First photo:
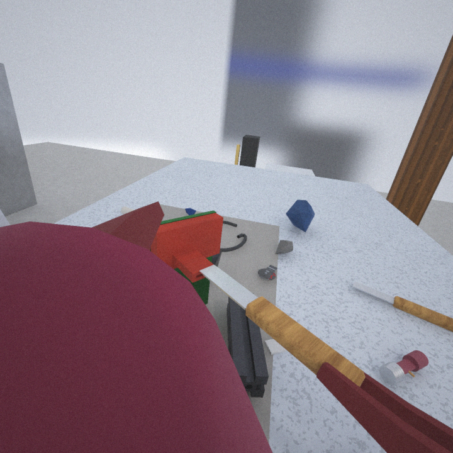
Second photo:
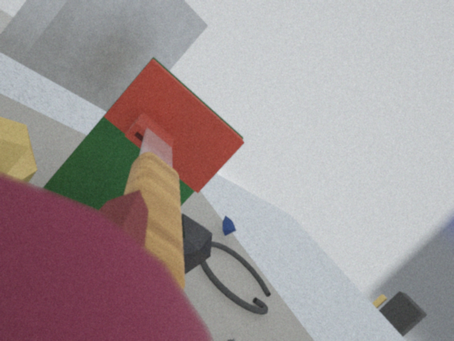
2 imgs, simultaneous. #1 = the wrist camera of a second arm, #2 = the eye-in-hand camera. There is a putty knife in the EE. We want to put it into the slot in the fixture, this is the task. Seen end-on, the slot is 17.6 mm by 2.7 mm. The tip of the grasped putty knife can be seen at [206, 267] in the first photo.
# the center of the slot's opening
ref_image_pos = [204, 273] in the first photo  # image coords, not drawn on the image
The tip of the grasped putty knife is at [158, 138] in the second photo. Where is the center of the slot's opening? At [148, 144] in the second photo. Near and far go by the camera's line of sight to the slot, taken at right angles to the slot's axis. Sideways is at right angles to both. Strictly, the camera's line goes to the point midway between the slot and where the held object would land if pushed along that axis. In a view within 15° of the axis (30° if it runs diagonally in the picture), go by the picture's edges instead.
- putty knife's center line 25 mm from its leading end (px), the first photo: [225, 282]
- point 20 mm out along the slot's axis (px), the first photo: [217, 286]
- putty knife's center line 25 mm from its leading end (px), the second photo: [157, 151]
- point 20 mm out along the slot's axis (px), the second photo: [145, 153]
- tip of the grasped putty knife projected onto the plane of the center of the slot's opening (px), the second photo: [159, 138]
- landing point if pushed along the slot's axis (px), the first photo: [206, 267]

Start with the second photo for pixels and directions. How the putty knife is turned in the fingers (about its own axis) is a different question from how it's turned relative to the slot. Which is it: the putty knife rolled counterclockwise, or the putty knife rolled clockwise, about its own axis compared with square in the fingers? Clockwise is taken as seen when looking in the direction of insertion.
counterclockwise

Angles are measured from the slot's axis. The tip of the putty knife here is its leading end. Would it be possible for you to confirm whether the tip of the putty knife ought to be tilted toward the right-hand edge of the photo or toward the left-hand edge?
It ought to be tilted toward the right-hand edge.

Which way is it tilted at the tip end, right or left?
left

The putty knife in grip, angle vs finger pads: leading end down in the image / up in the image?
up

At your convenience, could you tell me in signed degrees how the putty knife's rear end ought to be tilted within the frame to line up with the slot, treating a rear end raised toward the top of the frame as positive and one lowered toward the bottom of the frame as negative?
+2°

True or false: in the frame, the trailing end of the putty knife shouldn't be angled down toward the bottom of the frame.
True

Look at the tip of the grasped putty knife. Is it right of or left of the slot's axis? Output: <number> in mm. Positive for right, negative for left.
5.6

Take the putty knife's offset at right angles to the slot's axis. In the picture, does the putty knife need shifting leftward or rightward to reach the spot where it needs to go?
It needs shifting leftward.

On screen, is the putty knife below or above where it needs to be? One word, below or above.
above
